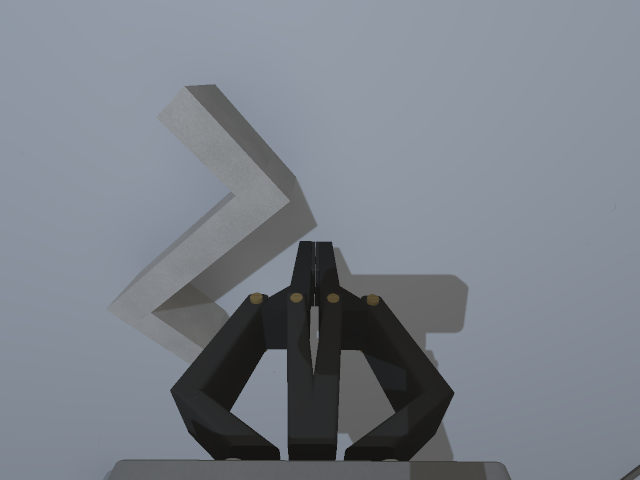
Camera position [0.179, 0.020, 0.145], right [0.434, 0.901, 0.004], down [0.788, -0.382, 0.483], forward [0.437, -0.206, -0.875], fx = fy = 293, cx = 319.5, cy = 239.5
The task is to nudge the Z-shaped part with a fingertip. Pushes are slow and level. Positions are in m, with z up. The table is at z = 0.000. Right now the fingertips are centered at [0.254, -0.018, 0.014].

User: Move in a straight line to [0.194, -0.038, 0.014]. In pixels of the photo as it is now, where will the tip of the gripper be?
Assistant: [216, 174]

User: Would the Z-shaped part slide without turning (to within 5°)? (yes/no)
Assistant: no
